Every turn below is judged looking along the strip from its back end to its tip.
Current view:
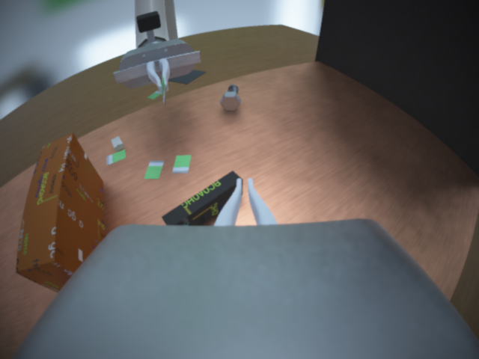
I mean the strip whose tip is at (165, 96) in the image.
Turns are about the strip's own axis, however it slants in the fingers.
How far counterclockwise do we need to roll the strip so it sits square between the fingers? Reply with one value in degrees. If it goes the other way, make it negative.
-14.6
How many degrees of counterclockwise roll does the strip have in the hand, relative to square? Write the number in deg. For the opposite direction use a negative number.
14.6
